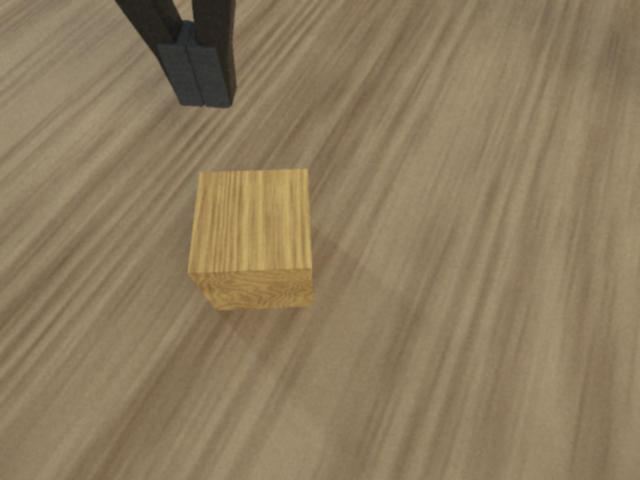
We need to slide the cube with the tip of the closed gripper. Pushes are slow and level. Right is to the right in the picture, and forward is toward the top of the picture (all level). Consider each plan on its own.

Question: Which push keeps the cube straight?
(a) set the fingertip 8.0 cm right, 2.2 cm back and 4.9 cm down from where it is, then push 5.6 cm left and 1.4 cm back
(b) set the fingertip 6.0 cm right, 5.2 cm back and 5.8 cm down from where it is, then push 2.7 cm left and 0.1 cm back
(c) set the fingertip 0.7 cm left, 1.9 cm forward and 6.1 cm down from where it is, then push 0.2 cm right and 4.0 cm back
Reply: (a)

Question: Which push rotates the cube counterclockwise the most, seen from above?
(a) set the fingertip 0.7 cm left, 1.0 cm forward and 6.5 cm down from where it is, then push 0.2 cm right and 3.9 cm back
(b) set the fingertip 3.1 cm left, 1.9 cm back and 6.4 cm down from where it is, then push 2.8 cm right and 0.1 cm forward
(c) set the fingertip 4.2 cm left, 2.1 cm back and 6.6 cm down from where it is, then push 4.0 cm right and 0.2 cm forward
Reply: (a)

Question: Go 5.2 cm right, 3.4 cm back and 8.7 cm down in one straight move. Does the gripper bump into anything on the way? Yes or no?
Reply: Yes

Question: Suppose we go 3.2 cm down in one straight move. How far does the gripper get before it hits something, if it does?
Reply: All the way

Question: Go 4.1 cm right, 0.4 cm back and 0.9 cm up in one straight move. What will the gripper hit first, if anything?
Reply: Nothing

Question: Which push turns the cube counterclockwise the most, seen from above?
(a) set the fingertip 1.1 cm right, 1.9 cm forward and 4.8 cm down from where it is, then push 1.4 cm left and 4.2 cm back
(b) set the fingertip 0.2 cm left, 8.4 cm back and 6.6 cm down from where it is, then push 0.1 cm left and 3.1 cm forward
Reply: (a)
